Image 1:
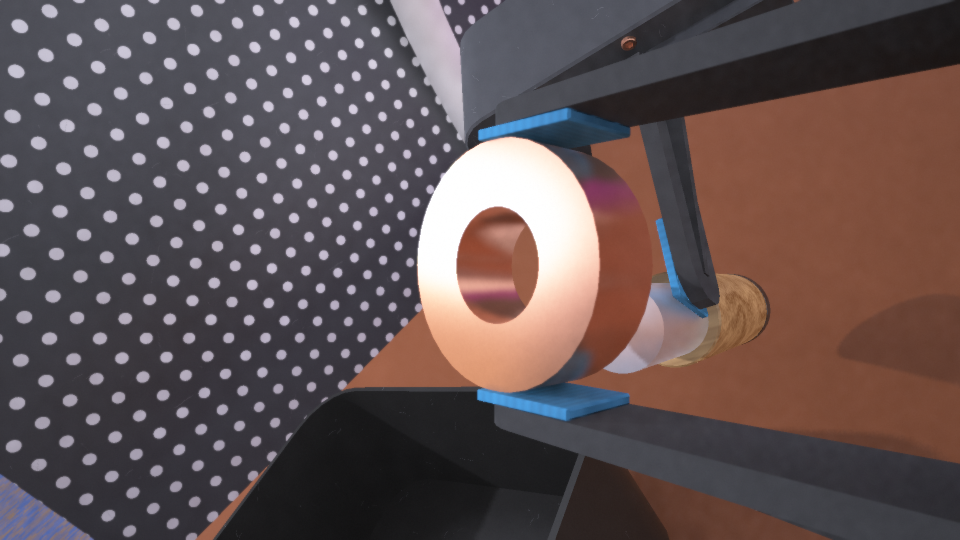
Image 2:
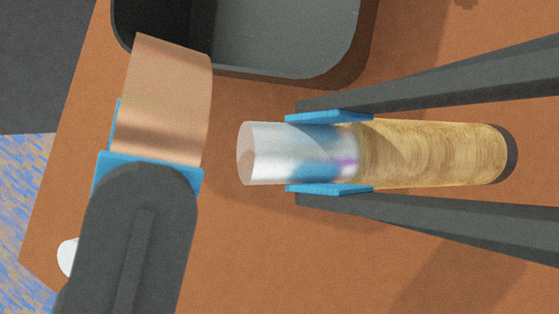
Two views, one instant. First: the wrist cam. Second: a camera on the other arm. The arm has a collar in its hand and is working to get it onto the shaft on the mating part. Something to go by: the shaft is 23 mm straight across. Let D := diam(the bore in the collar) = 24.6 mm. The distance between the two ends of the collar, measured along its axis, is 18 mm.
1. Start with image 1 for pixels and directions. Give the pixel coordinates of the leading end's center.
[550, 265]
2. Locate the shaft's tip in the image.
[619, 328]
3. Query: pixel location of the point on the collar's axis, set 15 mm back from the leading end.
[504, 265]
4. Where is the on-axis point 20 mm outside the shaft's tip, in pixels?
[585, 333]
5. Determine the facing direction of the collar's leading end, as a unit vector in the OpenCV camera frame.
[0.73, 0.00, 0.68]
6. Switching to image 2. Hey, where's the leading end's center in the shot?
[184, 146]
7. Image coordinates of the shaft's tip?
[244, 153]
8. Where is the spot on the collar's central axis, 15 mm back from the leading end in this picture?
[127, 134]
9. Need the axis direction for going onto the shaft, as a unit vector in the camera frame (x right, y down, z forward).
[0.92, 0.00, 0.38]
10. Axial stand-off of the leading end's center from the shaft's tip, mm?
23.2 mm
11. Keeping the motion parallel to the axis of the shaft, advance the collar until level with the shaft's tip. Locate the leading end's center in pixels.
[260, 146]
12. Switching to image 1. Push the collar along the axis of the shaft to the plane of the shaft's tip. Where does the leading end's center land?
[592, 267]
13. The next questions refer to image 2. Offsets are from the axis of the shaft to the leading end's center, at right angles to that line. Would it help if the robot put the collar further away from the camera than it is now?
Yes
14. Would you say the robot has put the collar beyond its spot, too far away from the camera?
No
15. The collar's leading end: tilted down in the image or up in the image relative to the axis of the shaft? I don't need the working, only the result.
Down
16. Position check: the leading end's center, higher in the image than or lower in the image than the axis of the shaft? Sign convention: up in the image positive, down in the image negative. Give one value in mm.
+2.1
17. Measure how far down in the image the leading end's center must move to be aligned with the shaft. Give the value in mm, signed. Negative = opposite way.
+2.1
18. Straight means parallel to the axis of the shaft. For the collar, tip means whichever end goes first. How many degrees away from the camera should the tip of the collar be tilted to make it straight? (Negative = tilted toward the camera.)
-3°
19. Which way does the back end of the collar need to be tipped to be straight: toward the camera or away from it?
The back end needs to be tipped away from the camera.
